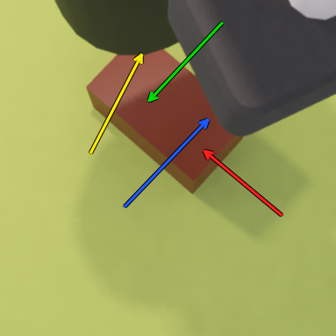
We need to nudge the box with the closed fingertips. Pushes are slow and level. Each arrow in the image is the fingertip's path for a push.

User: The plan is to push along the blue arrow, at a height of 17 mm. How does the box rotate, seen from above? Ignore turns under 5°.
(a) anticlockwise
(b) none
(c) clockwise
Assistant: a
